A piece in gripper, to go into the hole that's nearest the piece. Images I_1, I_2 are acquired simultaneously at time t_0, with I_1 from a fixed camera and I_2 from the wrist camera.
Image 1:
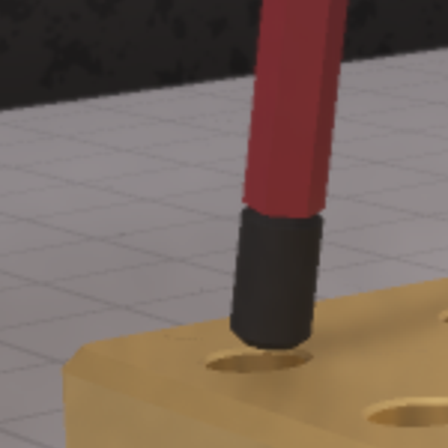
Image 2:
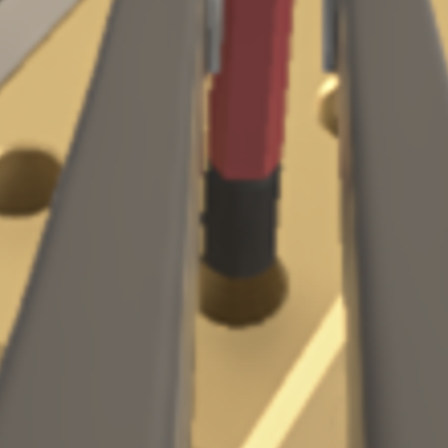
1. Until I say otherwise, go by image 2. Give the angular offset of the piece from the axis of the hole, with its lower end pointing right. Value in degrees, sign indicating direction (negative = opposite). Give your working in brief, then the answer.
Lower end at (237, 260)
20 mm back along its center line: (248, 88)
If it were straight, that would be at (236, 118)
The difference has a component of 12.9 px right
At about 11.23 px/mm, that's 12.9 / 11.23 = 1.1 mm
Its top leans asin(1.1 / 20) = 3° that way, so its lower end points left
Answer: -3
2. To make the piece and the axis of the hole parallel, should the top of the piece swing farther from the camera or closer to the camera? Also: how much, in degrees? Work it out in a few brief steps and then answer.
Lower end at (237, 260)
20 mm back along its center line: (248, 88)
If it were straight, that would be at (236, 118)
The difference has a component of 32.9 px farther from the camera
At about 8.54 px/mm, that's 32.9 / 8.54 = 3.9 mm
Its top leans asin(3.9 / 20) = 11° that way, so its lower end points closer to the camera
Answer: closer, 11°
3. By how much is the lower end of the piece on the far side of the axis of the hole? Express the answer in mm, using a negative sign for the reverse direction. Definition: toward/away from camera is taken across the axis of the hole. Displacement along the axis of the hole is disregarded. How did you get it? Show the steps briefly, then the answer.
Image 2: lower end at (237, 260), hole at (237, 284)
Image 1: lower end at (269, 340), hole at (256, 359)
Let g be the gap along the axis, d the offset away from image 2's camera, and s the offset to the right in image 2
s ≈ 0.1 mm
In image 2 it looks 2.2 mm out along the axis: 0.59 g + 0.81 d = 2.2
In image 1 it looks 1.6 mm out along the axis: 0.97 g - 0.1 d - 0.2 s = 1.6
Solving: g = 1.8 mm, d = 1.4 mm
Answer: +1.4
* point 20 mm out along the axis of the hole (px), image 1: (244, 132)
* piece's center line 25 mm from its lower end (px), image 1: (298, 63)
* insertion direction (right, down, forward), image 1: [0.05, 0.99, 0.12]
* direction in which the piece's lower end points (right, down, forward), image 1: [-0.10, 0.96, 0.25]
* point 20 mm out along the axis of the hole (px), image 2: (235, 144)
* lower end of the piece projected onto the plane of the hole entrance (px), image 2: (238, 272)
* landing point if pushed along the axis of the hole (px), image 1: (270, 360)
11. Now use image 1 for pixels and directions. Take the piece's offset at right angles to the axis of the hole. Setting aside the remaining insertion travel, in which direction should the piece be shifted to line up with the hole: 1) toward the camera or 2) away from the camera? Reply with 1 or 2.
2
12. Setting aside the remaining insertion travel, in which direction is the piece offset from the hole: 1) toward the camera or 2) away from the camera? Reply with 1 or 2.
1
